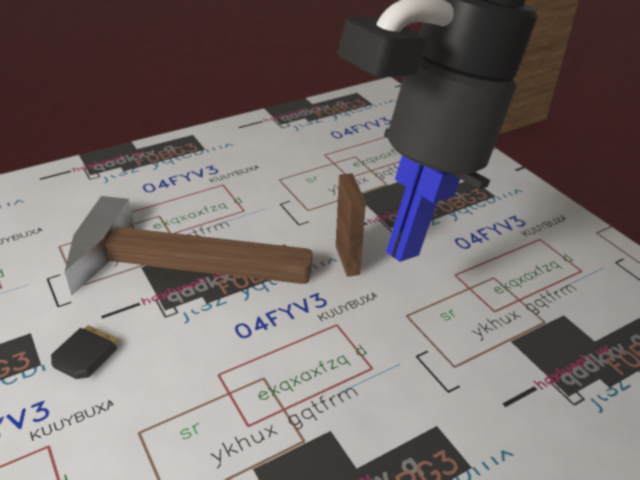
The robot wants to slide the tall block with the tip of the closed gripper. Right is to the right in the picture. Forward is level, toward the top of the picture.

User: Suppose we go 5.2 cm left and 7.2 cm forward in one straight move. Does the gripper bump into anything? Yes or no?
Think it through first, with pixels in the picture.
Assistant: Path of the gripper's tip: [402, 254] to [332, 198]
Height above the table: 6.6 cm to 6.6 cm
After 4.6 cm, a finger hits the tall block at [364, 217].
Answer: Yes
